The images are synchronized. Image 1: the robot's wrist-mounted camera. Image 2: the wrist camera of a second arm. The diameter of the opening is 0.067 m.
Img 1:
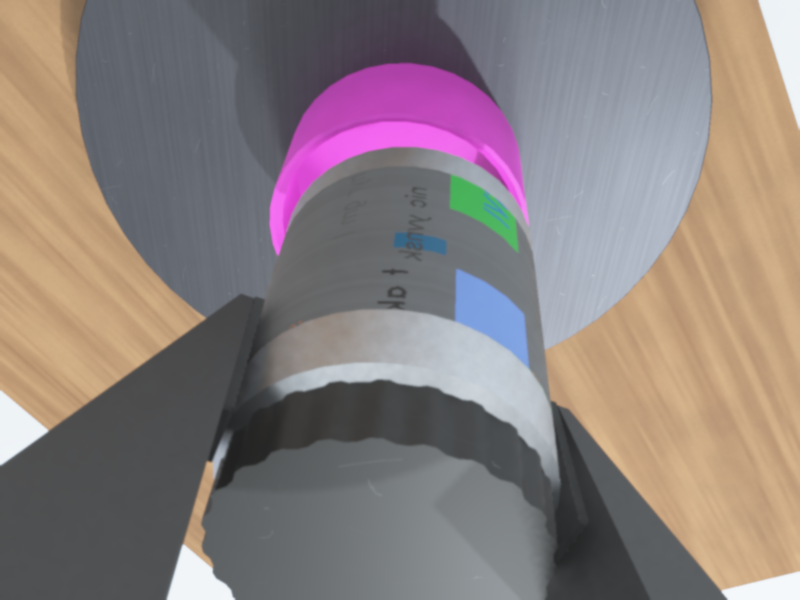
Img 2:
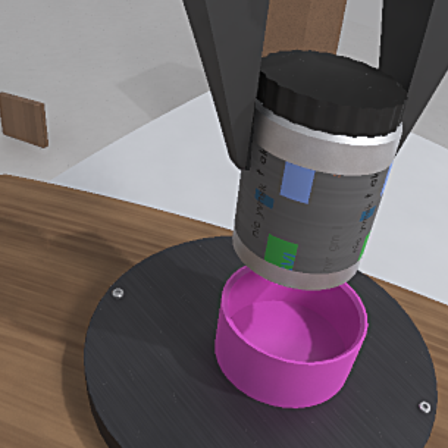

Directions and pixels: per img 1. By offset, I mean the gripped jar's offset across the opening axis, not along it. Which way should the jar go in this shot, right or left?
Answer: It should go left.
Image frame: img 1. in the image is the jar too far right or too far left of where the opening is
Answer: too far right
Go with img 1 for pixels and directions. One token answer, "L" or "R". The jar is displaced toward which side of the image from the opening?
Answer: R
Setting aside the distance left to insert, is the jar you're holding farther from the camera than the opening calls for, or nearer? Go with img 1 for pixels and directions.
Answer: Nearer
